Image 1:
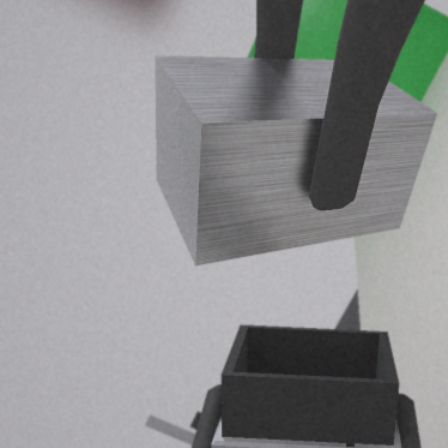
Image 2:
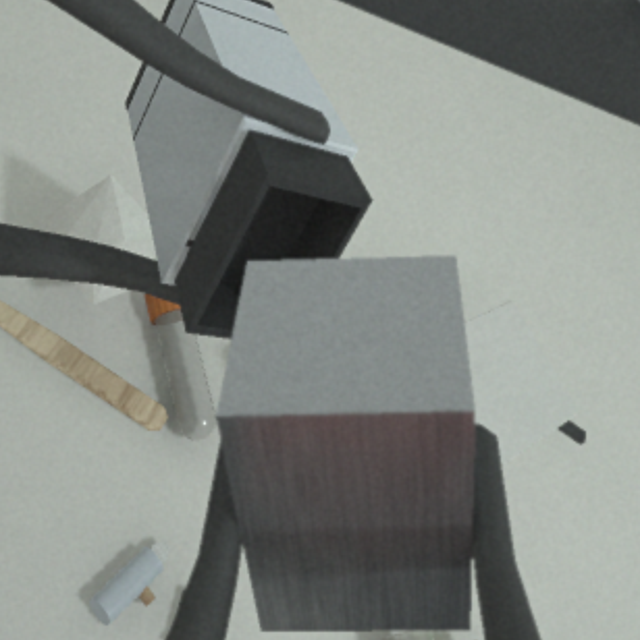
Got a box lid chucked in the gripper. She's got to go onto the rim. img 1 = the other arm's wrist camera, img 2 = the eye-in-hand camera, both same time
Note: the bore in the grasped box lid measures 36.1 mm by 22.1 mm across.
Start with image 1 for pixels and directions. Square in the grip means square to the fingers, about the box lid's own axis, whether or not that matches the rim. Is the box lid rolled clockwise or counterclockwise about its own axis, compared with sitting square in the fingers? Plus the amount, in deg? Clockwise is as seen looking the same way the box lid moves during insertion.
counterclockwise, 3 degrees
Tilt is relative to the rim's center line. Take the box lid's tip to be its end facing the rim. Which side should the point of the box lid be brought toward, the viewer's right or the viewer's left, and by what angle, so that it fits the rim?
The viewer's right, 7°
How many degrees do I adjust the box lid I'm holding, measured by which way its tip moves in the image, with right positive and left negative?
7°
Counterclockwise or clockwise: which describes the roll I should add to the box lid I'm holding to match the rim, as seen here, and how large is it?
Clockwise, 31°.
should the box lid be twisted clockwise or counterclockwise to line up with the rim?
clockwise
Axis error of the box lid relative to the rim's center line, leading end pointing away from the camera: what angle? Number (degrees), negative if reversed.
19
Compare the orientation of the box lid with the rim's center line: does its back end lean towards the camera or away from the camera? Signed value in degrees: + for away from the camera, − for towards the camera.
-19
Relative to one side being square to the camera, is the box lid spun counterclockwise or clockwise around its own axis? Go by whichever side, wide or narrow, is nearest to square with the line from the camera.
counterclockwise
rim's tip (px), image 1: x=312, y=351
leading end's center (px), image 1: x=278, y=205
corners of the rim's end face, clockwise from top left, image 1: x=240, y=324, x=387, y=331, x=399, y=383, x=220, y=375
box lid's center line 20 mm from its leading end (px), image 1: x=293, y=108
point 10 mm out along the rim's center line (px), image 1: x=313, y=307
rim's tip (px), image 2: x=278, y=266
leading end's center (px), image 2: x=360, y=369
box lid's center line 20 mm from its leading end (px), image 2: x=356, y=499
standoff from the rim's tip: 31 mm
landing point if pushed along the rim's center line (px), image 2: x=300, y=232
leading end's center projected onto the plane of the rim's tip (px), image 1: x=276, y=348
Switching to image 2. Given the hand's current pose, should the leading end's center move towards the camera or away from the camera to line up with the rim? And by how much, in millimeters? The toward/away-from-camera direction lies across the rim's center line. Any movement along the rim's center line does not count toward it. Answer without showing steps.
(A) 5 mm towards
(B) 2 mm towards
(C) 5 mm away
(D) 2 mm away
C
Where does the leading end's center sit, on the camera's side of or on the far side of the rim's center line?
camera's side
